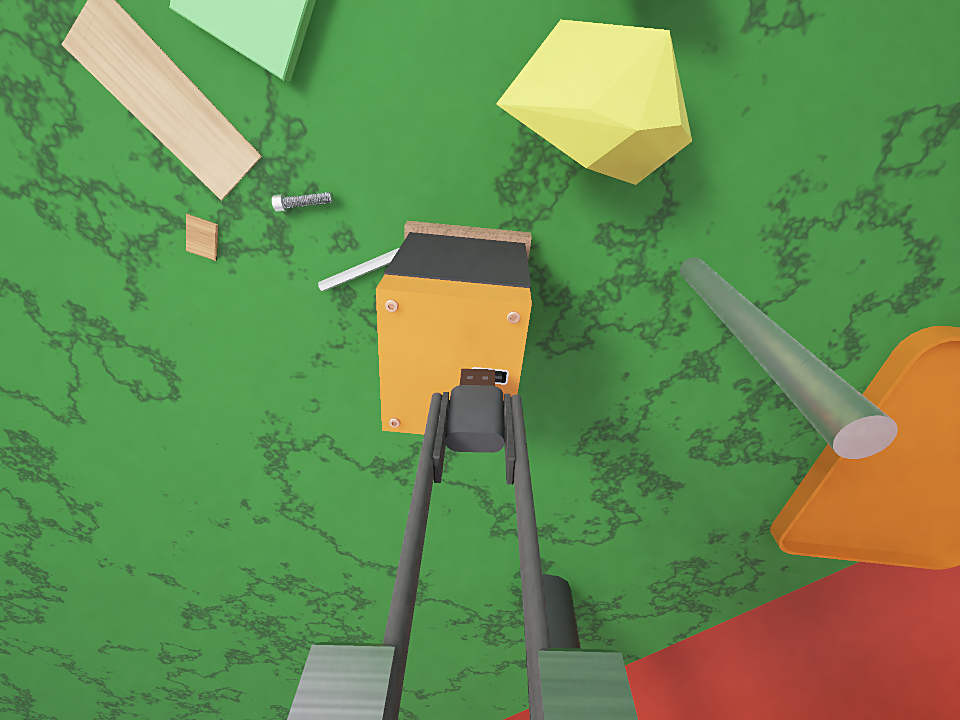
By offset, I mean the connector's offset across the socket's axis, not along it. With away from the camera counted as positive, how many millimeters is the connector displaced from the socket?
-5.8 mm
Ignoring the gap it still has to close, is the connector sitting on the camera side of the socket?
Yes
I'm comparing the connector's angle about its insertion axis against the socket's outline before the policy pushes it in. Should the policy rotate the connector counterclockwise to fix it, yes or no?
No.
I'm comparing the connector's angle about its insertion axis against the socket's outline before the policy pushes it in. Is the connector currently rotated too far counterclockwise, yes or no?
Yes.
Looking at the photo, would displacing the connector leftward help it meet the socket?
No
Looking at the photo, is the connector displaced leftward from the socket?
Yes
